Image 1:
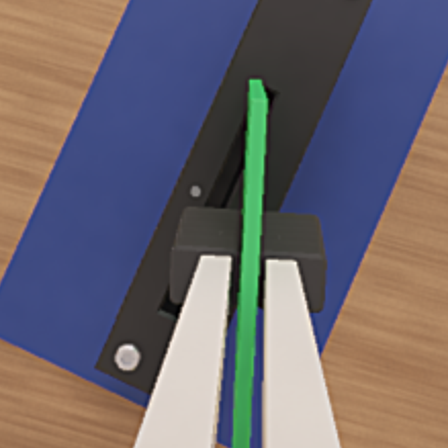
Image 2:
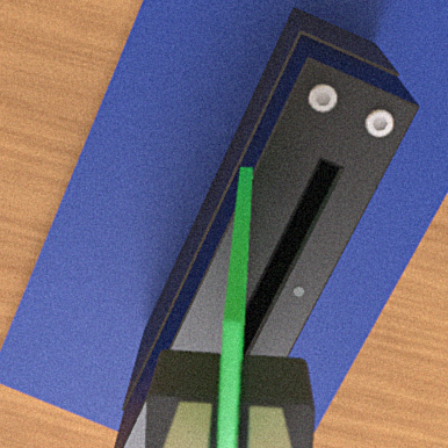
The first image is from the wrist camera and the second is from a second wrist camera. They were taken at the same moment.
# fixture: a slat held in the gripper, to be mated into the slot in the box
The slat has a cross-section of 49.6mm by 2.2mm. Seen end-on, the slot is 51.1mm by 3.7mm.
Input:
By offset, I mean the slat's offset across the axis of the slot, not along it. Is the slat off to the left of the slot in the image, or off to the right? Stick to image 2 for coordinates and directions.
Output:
It's off to the left.

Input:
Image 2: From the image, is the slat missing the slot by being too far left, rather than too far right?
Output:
Yes

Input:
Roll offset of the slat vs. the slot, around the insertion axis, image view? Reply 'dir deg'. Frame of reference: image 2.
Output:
ccw 21.1

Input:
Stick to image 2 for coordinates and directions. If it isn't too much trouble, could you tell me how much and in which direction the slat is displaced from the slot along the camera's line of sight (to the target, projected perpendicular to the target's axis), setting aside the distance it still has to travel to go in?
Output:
1.1 mm away from the camera

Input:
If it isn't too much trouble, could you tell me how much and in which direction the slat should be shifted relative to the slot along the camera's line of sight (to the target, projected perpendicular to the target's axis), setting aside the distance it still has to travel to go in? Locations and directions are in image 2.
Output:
1.1 mm toward the camera
